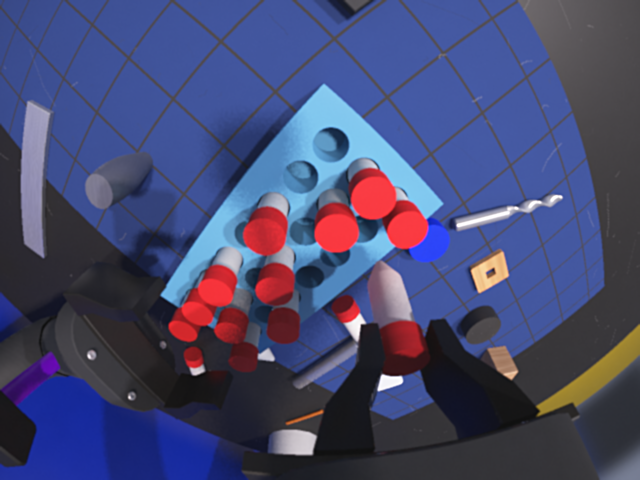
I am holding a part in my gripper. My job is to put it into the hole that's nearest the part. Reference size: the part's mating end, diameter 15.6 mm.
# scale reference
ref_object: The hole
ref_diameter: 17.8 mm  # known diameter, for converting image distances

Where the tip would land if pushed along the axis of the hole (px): [370, 234]
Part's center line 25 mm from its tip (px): [389, 301]

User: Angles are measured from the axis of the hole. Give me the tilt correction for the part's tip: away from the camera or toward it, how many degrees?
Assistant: Away from the camera, 3°

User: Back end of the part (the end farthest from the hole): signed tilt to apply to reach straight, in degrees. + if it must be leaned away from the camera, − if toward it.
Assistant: -3°
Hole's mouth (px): [362, 229]
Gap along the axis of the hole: 27.4 mm

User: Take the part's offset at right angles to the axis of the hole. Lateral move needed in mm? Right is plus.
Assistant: -3.2 mm

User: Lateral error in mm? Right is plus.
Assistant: 3.2 mm

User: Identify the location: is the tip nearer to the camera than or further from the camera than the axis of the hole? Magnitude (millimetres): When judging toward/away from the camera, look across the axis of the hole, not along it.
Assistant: Further, 4.9 mm

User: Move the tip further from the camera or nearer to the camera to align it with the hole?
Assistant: Nearer

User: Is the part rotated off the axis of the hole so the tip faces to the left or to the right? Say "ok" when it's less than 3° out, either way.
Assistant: ok
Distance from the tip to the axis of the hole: 5.8 mm
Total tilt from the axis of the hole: 3°
